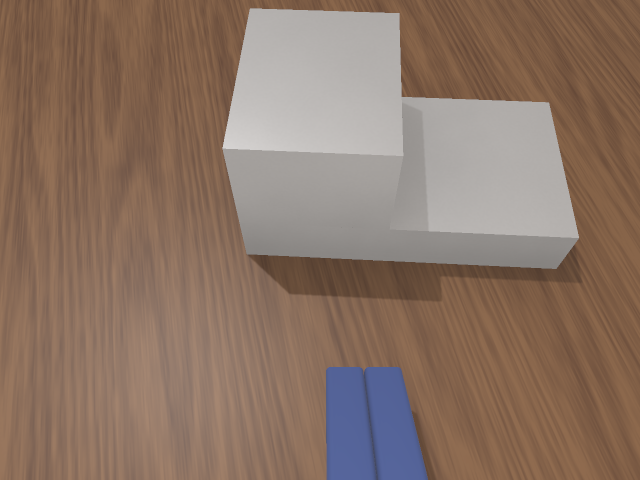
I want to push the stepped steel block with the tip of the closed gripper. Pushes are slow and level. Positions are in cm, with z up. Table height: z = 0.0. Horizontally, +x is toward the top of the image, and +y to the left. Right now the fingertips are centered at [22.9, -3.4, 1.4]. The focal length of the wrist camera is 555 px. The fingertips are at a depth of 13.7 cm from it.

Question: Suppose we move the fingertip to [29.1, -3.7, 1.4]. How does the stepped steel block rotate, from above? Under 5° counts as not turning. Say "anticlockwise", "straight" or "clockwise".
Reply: straight

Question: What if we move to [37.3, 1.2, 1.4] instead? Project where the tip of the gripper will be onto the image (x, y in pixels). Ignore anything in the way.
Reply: [228, 12]

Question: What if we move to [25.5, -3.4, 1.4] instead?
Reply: [359, 288]

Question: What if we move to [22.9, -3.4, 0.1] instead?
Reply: [360, 398]

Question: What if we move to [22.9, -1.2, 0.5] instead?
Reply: [276, 393]

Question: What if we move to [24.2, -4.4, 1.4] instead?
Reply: [401, 332]

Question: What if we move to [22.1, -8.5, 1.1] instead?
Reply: [574, 417]
